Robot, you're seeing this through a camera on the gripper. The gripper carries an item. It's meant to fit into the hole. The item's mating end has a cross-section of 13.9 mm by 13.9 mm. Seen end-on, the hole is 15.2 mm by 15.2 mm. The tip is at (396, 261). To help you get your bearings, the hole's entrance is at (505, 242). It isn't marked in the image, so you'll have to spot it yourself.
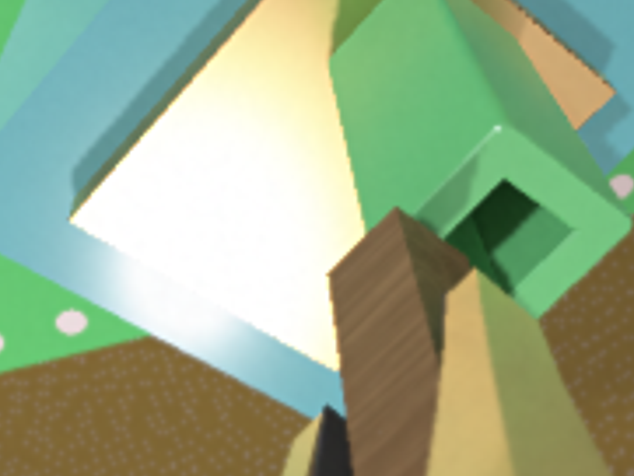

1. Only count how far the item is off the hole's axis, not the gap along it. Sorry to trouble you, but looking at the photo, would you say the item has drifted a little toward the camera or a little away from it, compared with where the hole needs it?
toward
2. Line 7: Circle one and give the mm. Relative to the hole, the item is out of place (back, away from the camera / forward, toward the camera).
Forward, toward the camera, 6.7 mm
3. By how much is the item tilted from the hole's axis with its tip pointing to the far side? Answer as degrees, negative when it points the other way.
1
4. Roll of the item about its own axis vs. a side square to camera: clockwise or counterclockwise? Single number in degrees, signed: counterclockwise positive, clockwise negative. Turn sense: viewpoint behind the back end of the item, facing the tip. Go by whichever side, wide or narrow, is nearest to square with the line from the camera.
35
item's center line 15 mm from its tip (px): (413, 331)
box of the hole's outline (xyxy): [433, 180, 575, 300]
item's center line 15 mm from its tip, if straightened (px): (415, 332)
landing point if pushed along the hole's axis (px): (391, 243)
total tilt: 1 degree
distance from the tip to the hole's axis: 16.9 mm
